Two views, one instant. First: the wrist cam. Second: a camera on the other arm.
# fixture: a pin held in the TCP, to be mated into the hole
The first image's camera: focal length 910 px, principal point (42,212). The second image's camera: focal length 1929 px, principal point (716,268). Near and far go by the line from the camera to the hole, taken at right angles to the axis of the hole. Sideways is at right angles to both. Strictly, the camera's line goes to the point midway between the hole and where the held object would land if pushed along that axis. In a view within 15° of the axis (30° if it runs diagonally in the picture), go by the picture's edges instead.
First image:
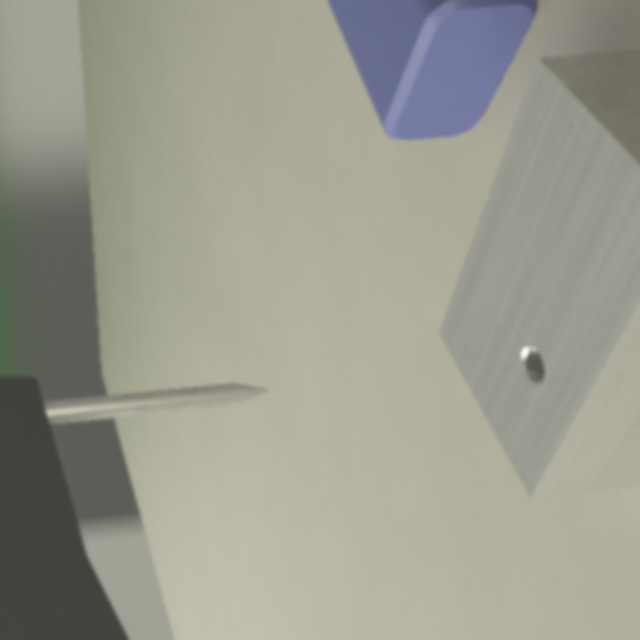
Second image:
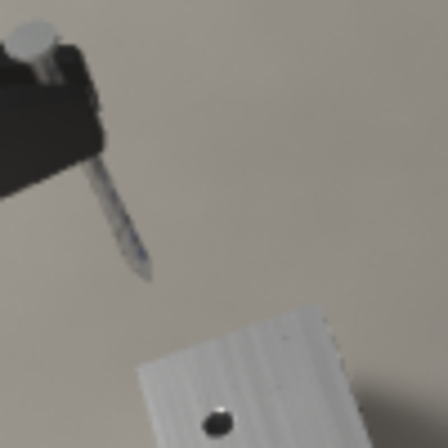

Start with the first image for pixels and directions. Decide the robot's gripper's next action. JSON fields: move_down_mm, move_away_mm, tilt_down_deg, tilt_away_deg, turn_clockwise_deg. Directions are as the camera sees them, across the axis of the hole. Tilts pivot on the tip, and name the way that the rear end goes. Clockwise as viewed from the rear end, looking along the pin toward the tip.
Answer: {"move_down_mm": 0.4, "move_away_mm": 0.6, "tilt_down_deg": 0, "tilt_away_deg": 0, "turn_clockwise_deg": 0}
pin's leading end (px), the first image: (267,390)
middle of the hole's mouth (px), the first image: (533,366)
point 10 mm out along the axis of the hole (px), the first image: (467,373)
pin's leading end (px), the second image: (148,282)
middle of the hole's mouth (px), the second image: (218,423)
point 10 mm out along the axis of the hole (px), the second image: (202,390)
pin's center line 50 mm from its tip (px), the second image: (38,54)
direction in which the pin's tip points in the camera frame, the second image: [0.07, 0.63, 0.78]
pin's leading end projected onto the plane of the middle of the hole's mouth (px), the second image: (219,427)
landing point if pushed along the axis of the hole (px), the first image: (534,363)
